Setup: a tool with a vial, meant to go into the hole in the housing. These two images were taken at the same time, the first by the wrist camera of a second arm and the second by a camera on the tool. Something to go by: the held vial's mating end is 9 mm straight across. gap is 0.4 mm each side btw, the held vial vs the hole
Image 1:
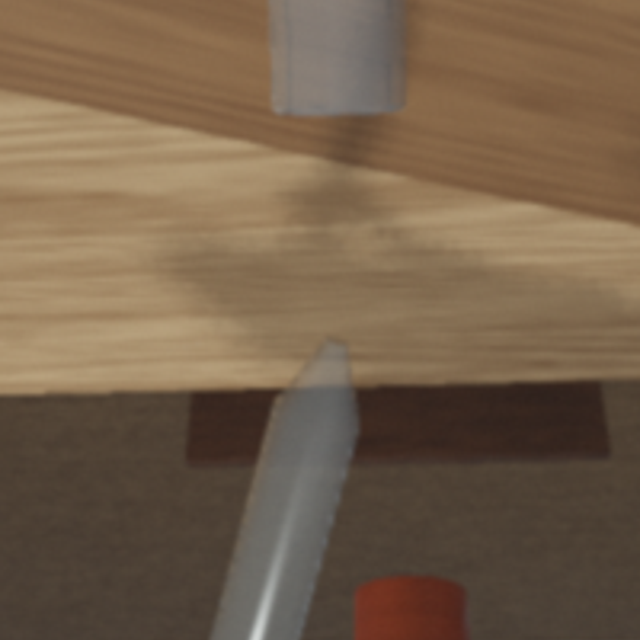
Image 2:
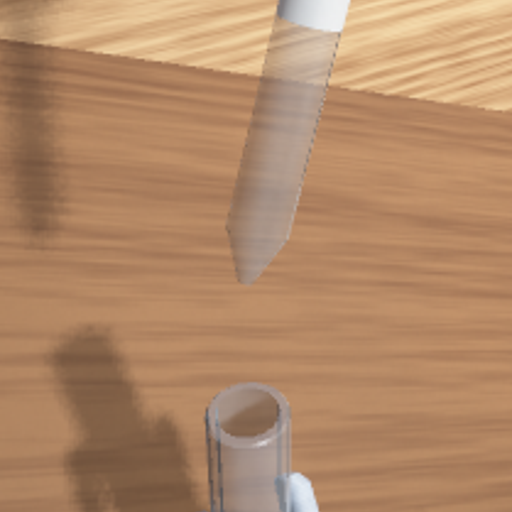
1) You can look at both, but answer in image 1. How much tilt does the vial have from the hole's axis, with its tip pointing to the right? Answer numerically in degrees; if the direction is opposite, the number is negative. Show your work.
Tip at (337, 341)
30 mm back along its center line: (265, 601)
If it were straight, that would be at (344, 615)
The difference has a component of 79.4 px to the left
At about 9.37 px/mm, that's 79.4 / 9.37 = 8.5 mm
Its rear end leans asin(8.5 / 30) = 16° that way, so its tip points to the right
Final answer: +16

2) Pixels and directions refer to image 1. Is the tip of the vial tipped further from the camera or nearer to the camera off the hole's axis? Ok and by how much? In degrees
2 degrees nearer
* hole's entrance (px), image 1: (340, 110)
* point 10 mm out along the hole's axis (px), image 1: (342, 211)
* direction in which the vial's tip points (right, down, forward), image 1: [0.26, -0.95, -0.17]
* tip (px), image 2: (245, 281)
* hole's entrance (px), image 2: (247, 412)
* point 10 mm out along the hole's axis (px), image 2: (246, 362)
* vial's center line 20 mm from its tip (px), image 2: (276, 153)
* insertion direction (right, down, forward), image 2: [-0.03, 0.91, 0.42]
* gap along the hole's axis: 23.7 mm
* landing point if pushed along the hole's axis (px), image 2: (248, 403)
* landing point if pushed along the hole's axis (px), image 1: (331, 109)

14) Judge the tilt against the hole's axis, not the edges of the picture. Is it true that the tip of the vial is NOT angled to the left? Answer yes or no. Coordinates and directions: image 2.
no

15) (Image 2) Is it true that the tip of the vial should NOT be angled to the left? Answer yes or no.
yes
